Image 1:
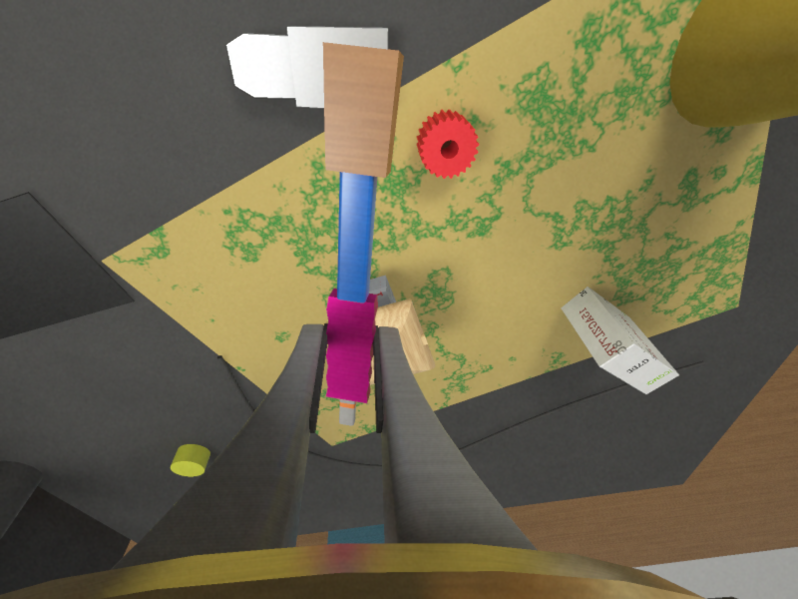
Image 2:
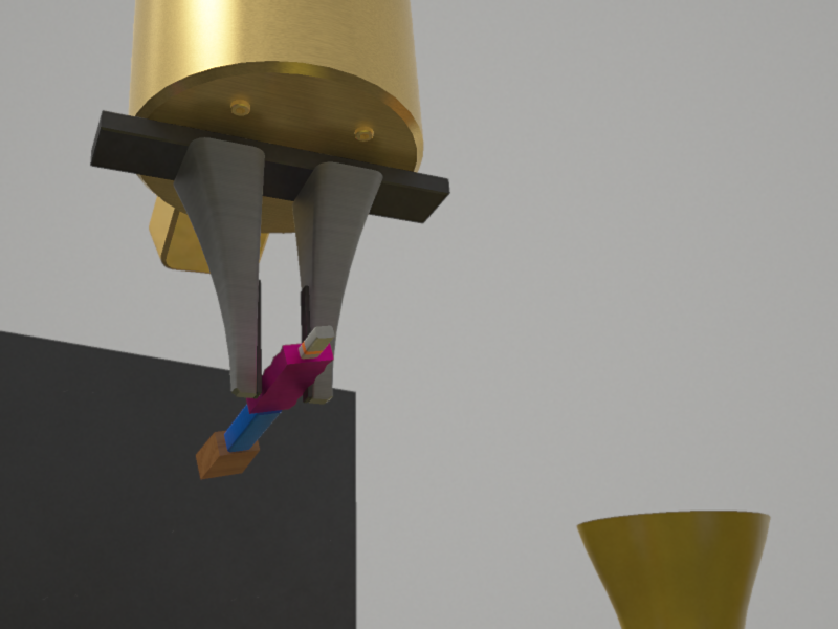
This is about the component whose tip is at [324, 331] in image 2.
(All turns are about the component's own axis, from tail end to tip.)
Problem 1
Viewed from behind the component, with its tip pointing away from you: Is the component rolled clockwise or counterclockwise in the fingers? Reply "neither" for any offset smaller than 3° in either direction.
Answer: Clockwise
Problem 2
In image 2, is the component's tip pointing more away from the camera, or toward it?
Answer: Toward
